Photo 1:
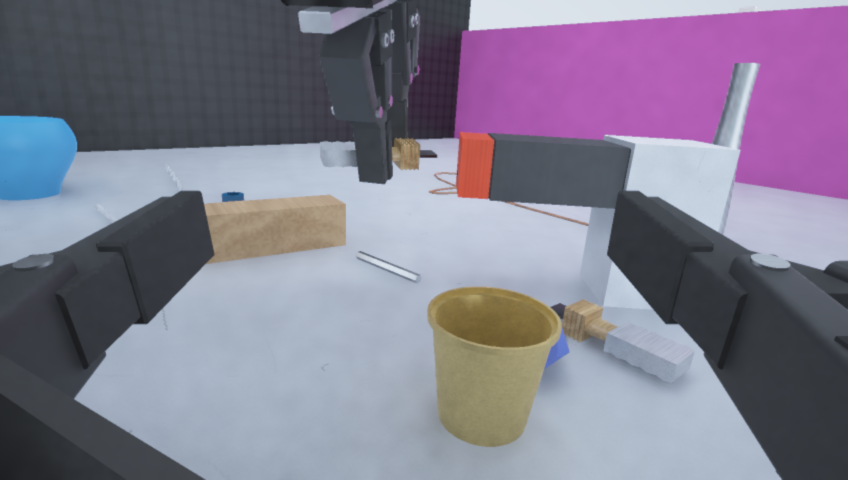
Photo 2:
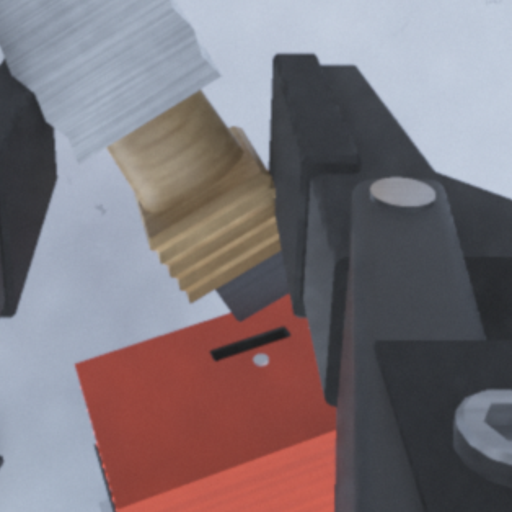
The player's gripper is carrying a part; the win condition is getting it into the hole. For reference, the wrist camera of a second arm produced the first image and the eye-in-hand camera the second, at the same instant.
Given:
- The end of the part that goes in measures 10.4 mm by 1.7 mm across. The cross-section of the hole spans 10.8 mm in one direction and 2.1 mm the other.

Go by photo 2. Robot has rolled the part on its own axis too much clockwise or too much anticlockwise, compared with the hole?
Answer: clockwise
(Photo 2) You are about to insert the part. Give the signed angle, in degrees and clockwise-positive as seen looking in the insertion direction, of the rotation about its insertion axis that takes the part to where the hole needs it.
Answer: -6°
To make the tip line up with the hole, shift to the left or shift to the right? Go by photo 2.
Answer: Left
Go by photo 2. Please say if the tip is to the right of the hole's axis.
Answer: Yes
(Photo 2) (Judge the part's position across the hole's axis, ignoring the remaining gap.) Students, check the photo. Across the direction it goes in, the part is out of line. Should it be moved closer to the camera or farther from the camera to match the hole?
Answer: Farther
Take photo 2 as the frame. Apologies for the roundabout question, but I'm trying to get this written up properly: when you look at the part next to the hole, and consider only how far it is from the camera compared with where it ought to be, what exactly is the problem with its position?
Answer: It's too close to the camera
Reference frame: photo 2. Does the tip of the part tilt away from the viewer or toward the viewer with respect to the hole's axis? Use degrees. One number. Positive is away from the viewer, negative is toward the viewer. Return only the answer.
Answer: 5
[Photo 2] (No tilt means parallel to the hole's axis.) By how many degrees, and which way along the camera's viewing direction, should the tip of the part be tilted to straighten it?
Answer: 5° toward the camera
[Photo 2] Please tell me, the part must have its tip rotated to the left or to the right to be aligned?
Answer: To the left.
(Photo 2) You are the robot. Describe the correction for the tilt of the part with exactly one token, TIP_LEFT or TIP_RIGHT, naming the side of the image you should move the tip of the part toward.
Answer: TIP_LEFT
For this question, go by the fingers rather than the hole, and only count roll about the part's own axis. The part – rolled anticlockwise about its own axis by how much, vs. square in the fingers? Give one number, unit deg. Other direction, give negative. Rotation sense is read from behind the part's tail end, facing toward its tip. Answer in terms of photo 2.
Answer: 13
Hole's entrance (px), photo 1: [457, 172]
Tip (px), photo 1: [434, 153]
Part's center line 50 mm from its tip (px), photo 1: [338, 154]
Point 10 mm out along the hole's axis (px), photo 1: [438, 171]
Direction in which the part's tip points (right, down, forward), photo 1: [0.95, -0.06, 0.31]
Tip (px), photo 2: [273, 297]
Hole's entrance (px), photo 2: [250, 343]
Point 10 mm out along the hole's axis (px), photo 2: [240, 283]
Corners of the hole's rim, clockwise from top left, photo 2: [211, 351], [283, 327], [289, 335], [215, 360]
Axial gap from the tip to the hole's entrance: 12.8 mm
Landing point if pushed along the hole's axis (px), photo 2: [285, 378]
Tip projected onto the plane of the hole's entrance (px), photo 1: [458, 155]
